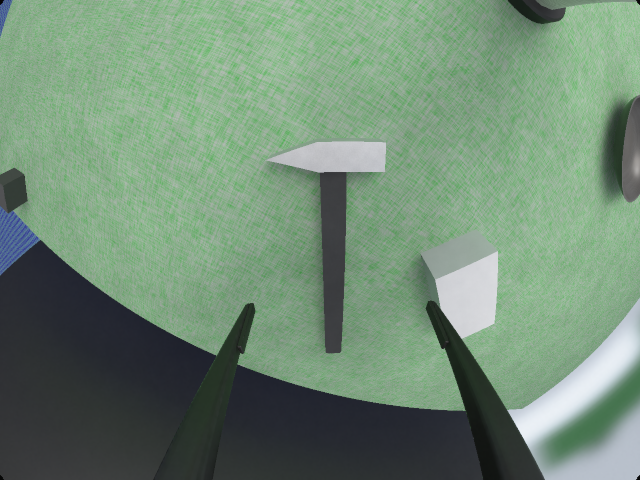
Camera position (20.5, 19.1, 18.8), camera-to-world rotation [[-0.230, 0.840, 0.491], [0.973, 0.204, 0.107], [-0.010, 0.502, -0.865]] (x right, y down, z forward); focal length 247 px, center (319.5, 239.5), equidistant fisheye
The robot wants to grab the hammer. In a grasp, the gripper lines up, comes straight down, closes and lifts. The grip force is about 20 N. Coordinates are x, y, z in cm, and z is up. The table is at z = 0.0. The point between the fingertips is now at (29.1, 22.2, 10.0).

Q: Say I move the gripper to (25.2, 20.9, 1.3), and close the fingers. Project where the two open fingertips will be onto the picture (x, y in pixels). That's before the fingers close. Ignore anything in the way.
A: (271, 179) and (393, 179)

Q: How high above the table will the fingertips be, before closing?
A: 1.3 cm

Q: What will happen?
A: It's held firmly, and lifts cleanly.

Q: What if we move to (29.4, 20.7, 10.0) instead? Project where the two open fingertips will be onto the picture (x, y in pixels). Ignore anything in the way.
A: (226, 304) and (399, 305)

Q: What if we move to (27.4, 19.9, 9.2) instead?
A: (217, 264) and (399, 264)
